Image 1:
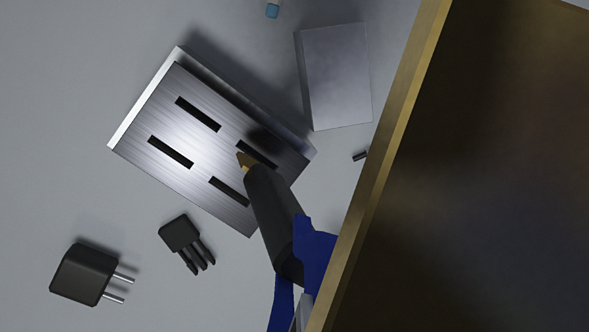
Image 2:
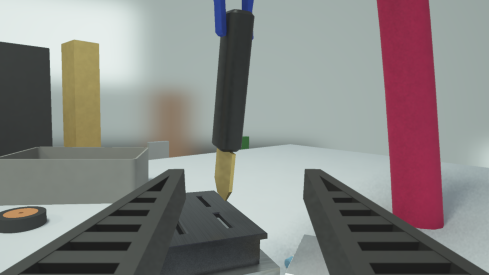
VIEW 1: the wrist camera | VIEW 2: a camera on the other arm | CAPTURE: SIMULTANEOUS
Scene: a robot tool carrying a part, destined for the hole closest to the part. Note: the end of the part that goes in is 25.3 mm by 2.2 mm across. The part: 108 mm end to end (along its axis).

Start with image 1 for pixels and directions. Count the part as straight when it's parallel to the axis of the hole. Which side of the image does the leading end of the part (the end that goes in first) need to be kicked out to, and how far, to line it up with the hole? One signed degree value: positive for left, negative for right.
-7°
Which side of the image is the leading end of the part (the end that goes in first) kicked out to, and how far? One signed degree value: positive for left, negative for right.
7°
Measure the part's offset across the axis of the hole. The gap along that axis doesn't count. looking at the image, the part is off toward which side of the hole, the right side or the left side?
the left side
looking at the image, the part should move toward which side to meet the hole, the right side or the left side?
the right side
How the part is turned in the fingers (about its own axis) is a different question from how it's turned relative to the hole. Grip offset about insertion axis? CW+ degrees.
+19°
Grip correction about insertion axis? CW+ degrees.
-19°
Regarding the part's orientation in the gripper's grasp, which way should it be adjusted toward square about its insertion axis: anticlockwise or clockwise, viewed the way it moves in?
Anticlockwise
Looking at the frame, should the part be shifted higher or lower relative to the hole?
Lower
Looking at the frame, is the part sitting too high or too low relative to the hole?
Too high
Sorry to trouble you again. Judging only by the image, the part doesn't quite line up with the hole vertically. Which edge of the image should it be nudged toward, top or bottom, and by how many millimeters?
Bottom, 1.8 mm
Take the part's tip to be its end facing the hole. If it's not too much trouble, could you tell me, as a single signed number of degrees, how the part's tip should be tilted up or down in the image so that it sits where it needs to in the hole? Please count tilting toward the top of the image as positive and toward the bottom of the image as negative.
-4°
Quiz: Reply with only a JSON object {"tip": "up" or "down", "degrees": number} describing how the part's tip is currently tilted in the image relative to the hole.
{"tip": "up", "degrees": 4}
